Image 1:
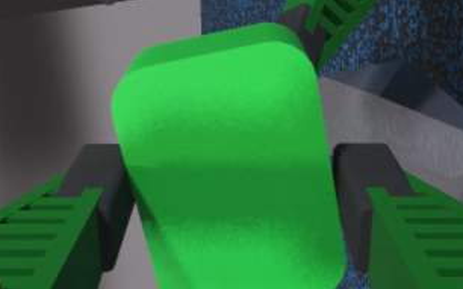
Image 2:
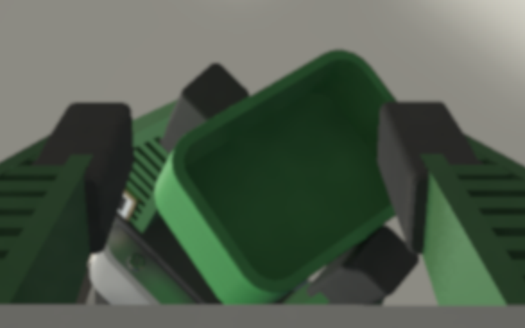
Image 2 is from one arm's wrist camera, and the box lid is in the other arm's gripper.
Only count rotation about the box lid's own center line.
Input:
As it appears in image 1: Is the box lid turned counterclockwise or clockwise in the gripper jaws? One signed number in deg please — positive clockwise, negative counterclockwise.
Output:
-11
